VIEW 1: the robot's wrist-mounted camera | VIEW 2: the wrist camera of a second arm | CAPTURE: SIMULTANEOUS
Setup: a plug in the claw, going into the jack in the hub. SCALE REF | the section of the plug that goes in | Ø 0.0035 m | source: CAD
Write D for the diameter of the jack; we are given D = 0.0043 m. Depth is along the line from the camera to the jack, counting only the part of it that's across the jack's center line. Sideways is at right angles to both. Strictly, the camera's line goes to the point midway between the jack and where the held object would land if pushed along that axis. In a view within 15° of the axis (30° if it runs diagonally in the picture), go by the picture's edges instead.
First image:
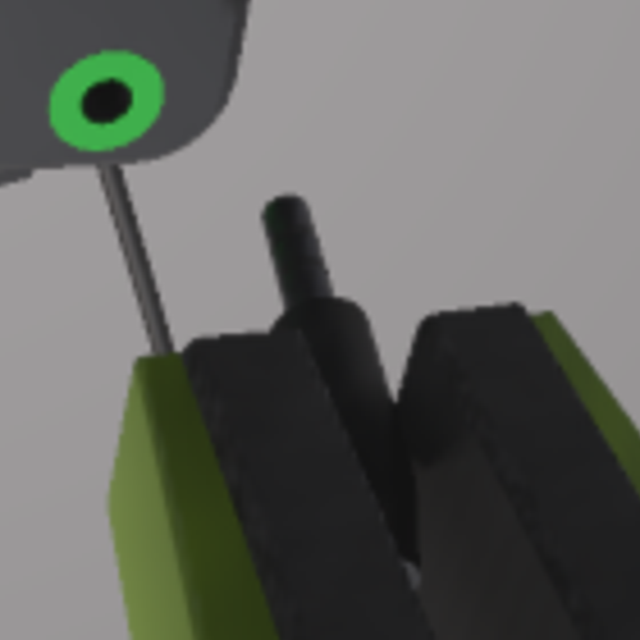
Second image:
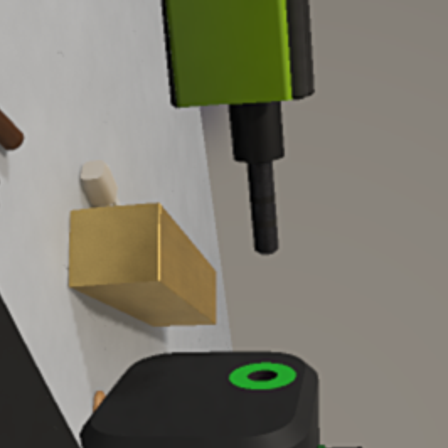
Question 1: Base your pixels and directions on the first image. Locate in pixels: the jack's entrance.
(106, 101)

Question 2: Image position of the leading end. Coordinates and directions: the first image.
(284, 209)

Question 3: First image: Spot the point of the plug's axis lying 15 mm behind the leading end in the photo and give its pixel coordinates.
(321, 346)

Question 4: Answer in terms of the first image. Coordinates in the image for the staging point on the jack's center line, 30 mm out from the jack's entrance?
(210, 357)

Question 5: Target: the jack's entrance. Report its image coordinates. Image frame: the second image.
(262, 375)

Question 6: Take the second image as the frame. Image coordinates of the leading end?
(266, 251)

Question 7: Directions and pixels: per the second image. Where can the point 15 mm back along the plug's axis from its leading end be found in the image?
(258, 149)

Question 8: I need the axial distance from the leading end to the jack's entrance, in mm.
15.1 mm

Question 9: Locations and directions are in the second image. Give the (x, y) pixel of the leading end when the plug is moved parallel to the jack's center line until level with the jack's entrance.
(272, 350)

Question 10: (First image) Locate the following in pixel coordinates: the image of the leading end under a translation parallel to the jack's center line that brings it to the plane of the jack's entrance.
(225, 96)

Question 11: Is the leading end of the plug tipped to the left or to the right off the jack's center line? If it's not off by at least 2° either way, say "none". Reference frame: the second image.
none

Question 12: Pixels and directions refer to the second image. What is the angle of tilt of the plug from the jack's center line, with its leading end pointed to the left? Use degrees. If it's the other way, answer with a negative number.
-1

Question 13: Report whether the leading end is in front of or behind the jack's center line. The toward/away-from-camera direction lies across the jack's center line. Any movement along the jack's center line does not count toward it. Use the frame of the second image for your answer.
behind

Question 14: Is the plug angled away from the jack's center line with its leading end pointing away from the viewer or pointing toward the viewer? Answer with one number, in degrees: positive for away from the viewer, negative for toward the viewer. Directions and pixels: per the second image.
8

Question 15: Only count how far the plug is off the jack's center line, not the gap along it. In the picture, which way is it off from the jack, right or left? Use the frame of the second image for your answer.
right

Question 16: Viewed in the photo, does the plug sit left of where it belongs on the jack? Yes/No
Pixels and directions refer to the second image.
No
